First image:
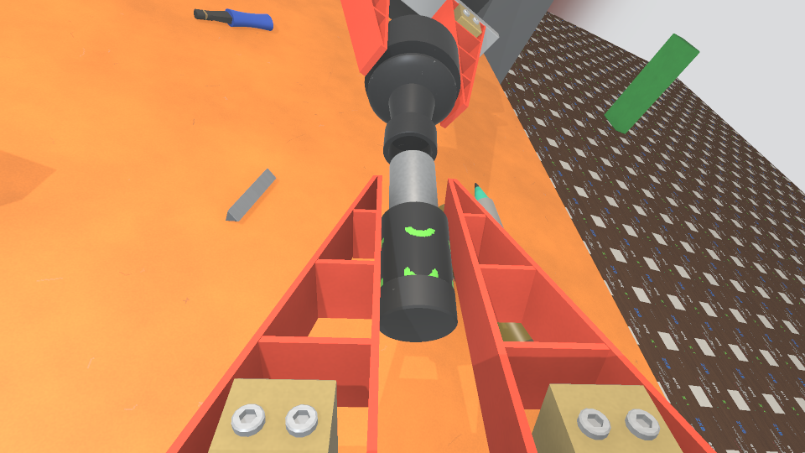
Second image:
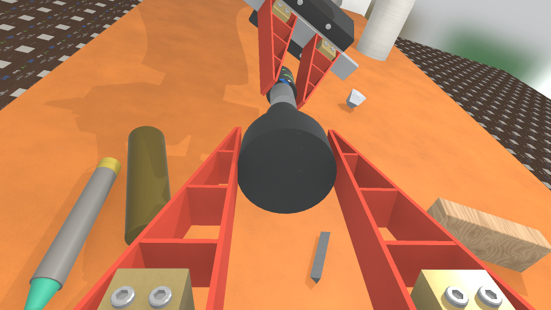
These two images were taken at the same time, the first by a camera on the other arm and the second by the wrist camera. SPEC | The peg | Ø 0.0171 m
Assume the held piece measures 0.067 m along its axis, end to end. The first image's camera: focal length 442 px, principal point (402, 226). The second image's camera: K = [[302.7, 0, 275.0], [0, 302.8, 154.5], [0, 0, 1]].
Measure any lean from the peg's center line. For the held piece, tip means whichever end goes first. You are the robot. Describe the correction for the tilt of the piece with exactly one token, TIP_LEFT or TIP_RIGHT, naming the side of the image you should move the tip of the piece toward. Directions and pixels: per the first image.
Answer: TIP_RIGHT
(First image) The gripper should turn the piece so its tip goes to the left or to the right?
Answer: So the tip goes to the right.
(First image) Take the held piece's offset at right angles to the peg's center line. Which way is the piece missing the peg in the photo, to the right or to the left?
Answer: It's missing it to the left.
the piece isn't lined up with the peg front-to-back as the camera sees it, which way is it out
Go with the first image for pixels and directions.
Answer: back, away from the camera
